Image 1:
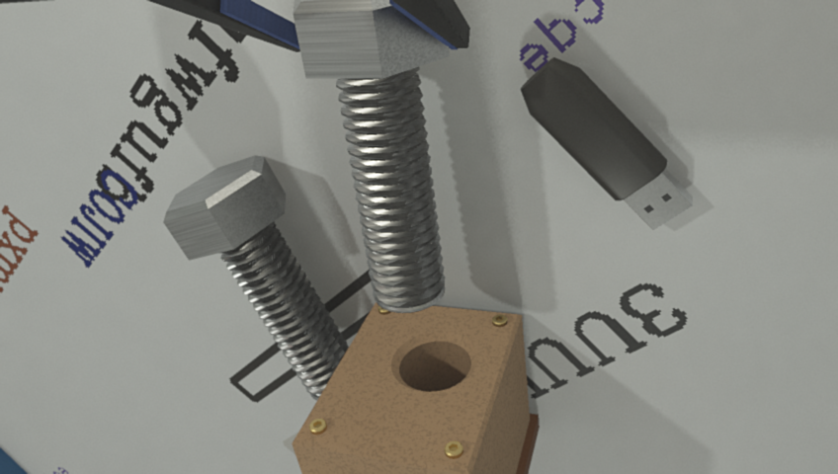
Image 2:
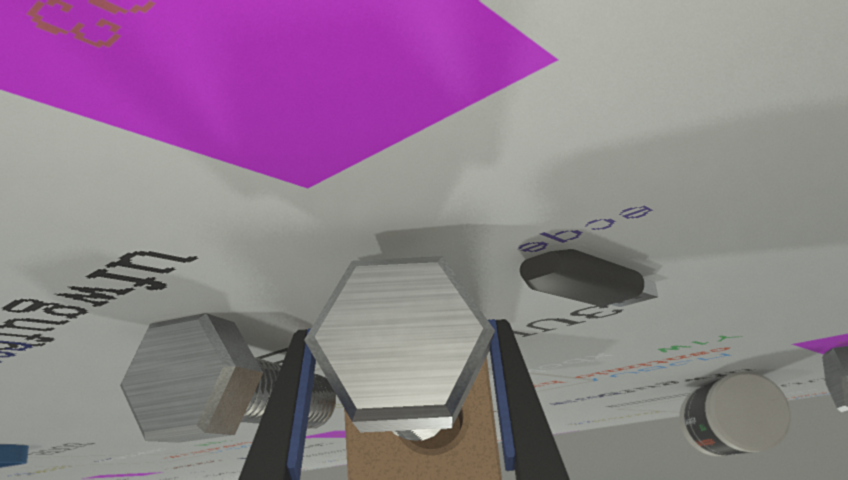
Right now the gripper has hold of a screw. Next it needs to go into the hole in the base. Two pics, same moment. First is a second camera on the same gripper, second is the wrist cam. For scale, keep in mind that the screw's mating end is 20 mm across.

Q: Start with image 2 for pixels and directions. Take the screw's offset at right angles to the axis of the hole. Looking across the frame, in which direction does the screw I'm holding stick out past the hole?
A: To the left.

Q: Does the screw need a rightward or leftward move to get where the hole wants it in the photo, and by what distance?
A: Rightward, 4 mm

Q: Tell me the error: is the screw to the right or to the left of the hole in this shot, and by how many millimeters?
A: To the left, 4 millimeters

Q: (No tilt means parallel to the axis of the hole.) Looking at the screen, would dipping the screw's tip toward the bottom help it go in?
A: No

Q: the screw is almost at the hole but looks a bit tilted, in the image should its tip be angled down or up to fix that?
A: its tip should be angled up.
